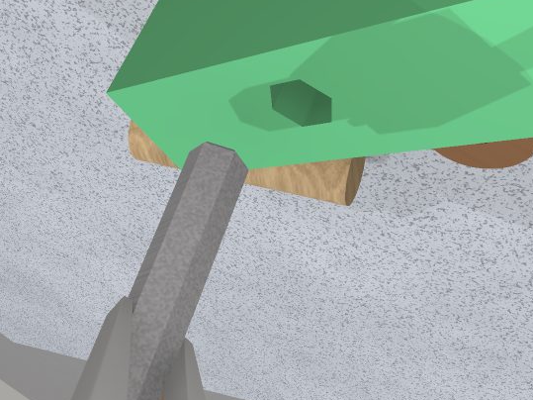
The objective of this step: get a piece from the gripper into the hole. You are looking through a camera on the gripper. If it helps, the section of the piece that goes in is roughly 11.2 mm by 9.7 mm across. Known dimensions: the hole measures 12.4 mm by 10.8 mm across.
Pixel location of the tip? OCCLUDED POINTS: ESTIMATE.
(220, 157)

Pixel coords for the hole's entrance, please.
(301, 104)

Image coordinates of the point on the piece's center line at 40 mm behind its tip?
(137, 363)

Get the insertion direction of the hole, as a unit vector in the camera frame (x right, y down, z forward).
[0.40, -0.83, 0.39]

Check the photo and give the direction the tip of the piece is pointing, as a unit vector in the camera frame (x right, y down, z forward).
[0.36, -0.87, 0.35]

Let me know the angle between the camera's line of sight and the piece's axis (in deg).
62°

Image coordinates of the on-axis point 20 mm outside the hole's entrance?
(259, 199)

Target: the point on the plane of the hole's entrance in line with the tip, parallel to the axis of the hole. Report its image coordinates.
(239, 116)

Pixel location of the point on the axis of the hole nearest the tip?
(282, 147)

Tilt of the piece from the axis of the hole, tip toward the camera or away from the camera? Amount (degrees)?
toward, 3°

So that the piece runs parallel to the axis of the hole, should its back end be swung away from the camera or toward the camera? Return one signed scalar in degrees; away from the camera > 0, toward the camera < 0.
-3

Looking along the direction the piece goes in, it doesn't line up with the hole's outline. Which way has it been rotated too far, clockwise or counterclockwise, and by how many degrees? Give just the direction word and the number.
counterclockwise 20

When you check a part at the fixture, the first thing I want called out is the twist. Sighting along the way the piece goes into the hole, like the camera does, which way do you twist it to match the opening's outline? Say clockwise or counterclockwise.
clockwise

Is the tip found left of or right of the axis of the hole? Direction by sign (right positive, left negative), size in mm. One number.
-8.9

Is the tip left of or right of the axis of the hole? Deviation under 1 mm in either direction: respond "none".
left

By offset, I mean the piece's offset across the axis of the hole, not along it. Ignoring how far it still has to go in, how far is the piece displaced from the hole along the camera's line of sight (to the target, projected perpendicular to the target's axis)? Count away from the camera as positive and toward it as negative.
+11.0 mm

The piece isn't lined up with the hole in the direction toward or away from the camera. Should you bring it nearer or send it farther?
Nearer

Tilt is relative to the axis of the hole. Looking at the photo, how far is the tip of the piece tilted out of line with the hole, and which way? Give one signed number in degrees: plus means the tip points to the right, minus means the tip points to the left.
-3°

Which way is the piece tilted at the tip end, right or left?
Left
